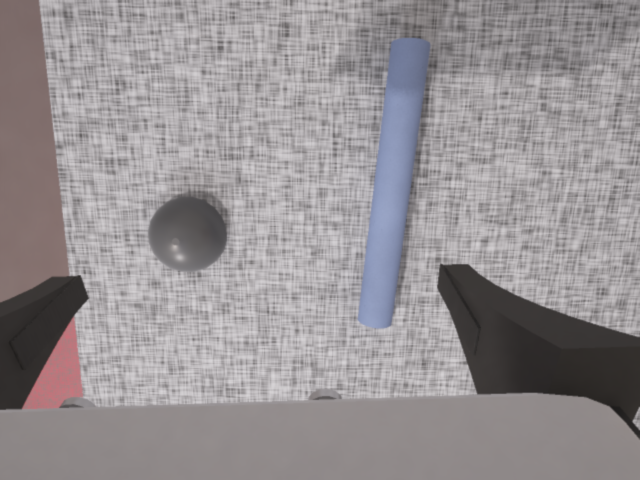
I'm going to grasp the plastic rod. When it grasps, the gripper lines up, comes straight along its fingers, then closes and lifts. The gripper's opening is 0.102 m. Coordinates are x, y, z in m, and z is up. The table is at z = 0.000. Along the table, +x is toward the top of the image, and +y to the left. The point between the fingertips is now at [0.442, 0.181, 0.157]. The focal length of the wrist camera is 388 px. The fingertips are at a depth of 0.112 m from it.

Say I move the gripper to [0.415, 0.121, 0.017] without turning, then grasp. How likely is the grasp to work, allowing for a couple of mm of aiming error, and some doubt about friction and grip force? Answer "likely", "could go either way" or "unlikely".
could go either way
